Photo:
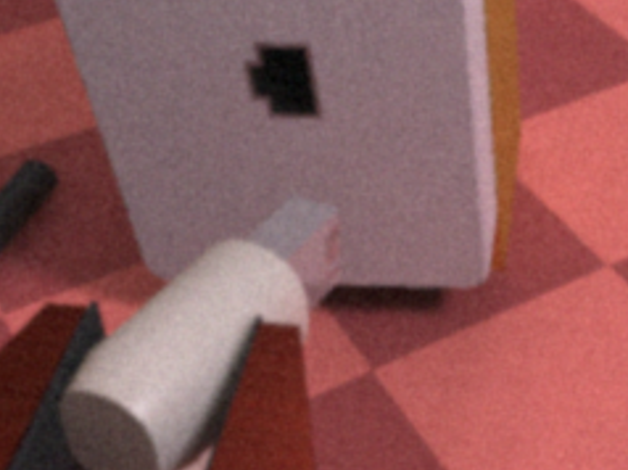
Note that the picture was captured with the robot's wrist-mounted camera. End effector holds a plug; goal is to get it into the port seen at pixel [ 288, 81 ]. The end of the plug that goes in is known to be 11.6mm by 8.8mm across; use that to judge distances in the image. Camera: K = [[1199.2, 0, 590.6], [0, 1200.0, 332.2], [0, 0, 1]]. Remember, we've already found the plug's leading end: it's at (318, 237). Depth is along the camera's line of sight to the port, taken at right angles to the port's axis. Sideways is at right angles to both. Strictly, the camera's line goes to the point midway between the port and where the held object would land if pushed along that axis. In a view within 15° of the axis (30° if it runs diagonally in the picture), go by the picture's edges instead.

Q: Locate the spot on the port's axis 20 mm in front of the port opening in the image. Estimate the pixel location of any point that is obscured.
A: (260, 157)
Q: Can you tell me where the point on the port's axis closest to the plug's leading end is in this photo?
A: (228, 239)
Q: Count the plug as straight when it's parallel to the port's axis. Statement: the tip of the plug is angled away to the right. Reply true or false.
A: true
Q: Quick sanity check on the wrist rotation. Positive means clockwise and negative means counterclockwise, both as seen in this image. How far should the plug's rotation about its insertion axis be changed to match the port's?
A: -5°
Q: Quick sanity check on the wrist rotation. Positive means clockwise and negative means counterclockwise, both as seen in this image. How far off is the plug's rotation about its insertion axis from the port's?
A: 5°
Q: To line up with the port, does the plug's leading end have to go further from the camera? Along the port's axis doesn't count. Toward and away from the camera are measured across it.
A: Yes
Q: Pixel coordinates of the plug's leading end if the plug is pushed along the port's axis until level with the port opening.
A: (365, 79)
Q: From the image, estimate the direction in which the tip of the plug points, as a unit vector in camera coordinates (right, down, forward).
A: [0.33, -0.56, 0.76]
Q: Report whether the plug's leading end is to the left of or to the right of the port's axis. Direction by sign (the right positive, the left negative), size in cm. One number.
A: 1.1
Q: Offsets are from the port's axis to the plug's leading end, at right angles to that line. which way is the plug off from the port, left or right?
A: right
